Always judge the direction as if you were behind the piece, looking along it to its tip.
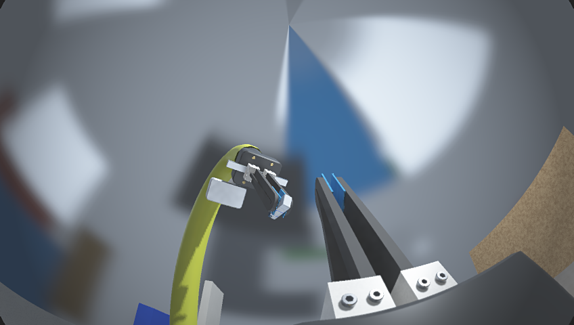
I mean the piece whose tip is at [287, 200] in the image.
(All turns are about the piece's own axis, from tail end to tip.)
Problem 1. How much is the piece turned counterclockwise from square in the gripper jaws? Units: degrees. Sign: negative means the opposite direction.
+13
